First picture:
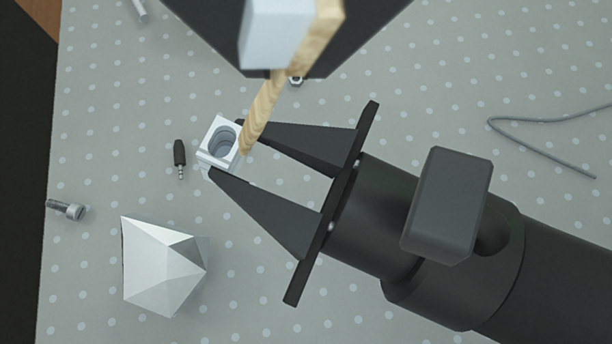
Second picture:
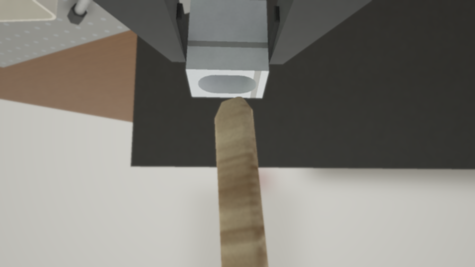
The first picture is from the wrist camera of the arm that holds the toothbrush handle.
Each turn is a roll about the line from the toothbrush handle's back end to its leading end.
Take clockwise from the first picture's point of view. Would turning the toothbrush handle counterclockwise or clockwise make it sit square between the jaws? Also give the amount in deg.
clockwise, 6°
